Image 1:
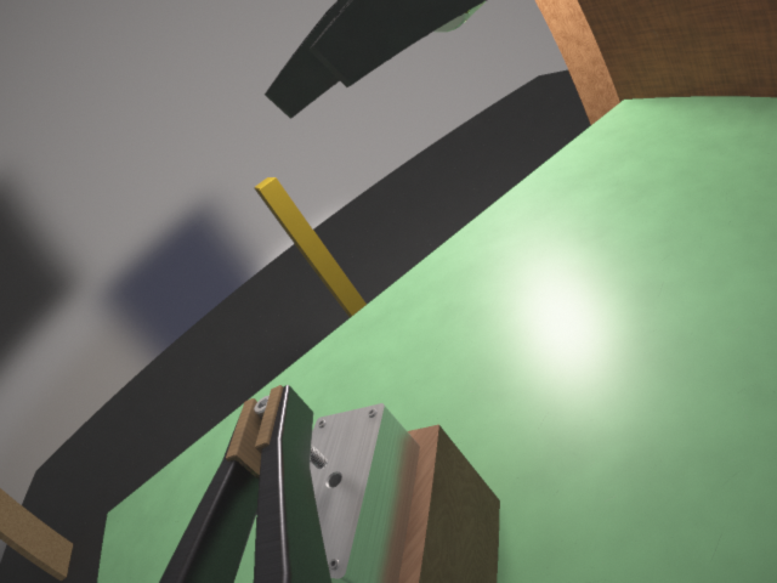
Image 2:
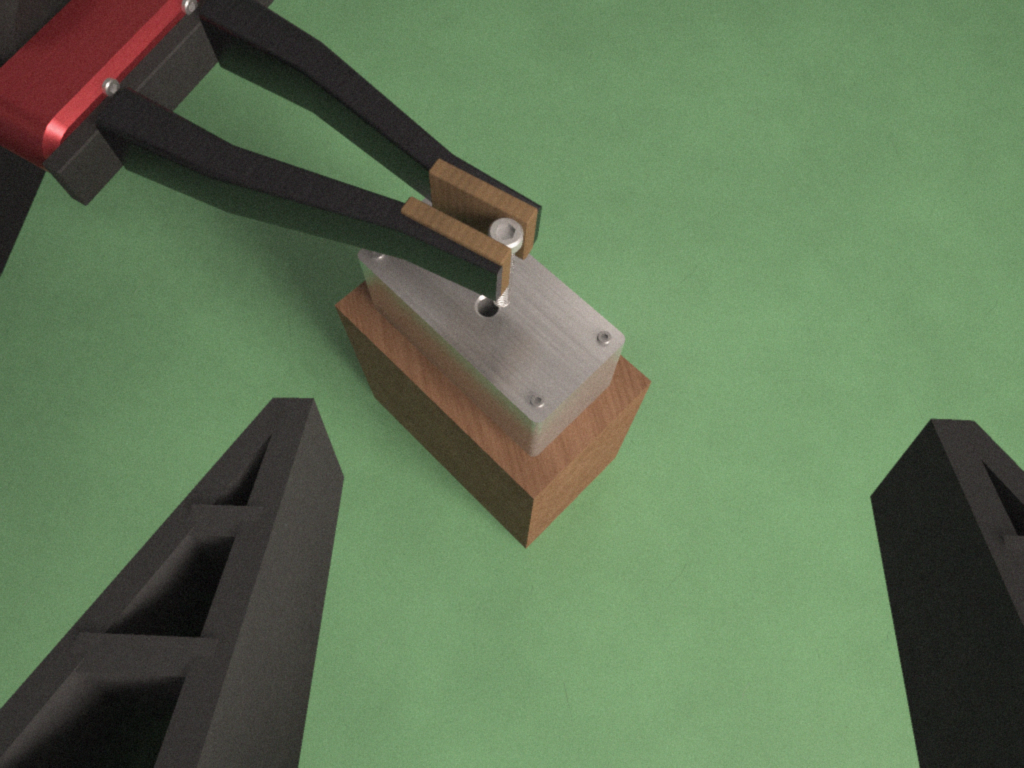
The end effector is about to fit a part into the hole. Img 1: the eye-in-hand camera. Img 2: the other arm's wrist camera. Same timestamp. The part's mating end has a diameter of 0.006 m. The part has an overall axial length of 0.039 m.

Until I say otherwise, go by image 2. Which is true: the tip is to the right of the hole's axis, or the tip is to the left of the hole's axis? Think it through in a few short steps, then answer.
Tip at (501,299), hole at (487,306)
Gap along the axis ≈ 7.3 mm
Pushed straight in, it lands at (501,310)
Its miss has a component of 13.2 px to the right
Scale that way ≈ 3.14 px/mm
Offset = 13.2 / 3.14 = 4.2 mm
Answer: right

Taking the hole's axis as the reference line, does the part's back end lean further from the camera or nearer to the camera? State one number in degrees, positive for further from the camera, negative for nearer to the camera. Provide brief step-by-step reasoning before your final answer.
If it were straight, the part would be seen about 28° from end-on
It's seen about 26° from end-on
Its back end leans 28 - 26 = 2° nearer to the camera, so its tip points further from the camera
Answer: -2

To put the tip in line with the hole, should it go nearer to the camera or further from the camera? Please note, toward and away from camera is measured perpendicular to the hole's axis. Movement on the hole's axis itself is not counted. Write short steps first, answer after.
Image 2: tip at (501,299), hole at (487,306)
Image 1: tip at (322,463), hole at (333,479)
Let g be the gap along the axis, d the offset away from image 2's camera, and s the offset to the right in image 2
s ≈ 4.2 mm
In image 2 it looks 2.1 mm out along the axis: 0.47 g + 0.88 d - 0.02 s = 2.1
In image 1 it looks 8.1 mm out along the axis: 0.76 g + 0.1 d + 0.64 s = 8.1
Solving: g = 7.3 mm, d = -1.4 mm
Answer: further

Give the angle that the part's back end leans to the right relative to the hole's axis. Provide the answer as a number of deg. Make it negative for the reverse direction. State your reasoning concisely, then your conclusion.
Tip at (501,299)
30 mm back along its center line: (504,249)
If it were straight, that would be at (500,246)
The difference has a component of 3.4 px to the right
At about 3.67 px/mm, that's 3.4 / 3.67 = 0.9 mm
Its back end leans asin(0.9 / 30) = 2° that way, so its tip points to the left
Answer: +2

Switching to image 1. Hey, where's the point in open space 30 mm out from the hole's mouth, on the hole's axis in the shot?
(288,440)

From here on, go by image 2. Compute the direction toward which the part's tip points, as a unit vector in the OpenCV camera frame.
[-0.04, 0.34, 0.94]

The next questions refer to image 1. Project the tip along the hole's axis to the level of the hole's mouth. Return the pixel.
(332,472)
